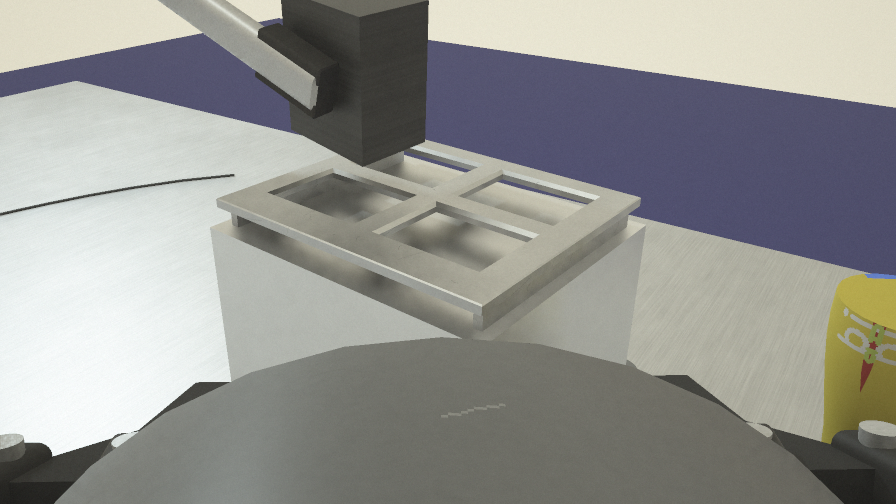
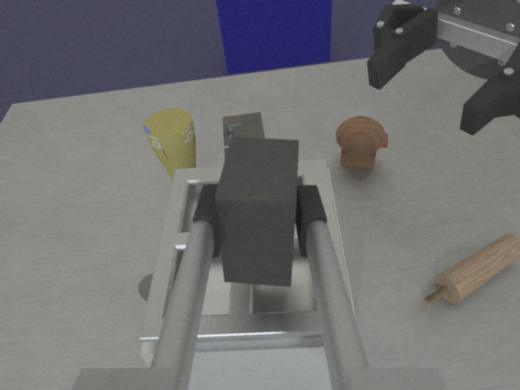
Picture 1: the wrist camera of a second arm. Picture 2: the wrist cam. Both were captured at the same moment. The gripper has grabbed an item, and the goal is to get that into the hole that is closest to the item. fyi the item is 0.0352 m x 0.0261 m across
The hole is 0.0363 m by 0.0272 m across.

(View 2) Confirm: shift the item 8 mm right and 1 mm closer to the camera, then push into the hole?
No. Swing the item's top 5° left and 5° closer to the camera, pivoting on its lower end. Twist it 6° counterclockwise, as seen from its top. Then make that move, and push it straight in.
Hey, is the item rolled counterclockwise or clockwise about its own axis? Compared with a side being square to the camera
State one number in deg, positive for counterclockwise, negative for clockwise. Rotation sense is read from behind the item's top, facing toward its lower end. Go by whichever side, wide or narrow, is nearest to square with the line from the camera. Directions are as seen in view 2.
-6
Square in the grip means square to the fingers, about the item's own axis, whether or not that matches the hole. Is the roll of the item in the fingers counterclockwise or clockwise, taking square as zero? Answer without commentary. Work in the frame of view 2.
clockwise
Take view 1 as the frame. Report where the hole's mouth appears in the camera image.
(342, 193)
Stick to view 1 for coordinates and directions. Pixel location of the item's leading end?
(357, 135)
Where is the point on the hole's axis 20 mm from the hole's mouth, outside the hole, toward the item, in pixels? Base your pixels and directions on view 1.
(339, 134)
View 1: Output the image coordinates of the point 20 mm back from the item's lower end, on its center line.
(356, 76)
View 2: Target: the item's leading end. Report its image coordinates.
(261, 250)
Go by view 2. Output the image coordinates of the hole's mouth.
(282, 273)
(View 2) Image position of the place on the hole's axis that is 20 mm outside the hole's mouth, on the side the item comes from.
(280, 246)
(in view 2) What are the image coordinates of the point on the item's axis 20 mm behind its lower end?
(261, 216)
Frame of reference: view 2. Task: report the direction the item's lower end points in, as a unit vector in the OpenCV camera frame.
[0.01, 0.76, 0.65]
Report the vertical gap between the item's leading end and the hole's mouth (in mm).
18
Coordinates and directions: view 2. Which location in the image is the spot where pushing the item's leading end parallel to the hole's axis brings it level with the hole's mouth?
(264, 273)
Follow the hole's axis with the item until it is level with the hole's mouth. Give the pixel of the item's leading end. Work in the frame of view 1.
(359, 186)
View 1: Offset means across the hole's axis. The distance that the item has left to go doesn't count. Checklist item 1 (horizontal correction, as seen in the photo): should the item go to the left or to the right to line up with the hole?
Left
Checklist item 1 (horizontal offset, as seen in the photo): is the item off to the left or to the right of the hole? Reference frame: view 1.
Right
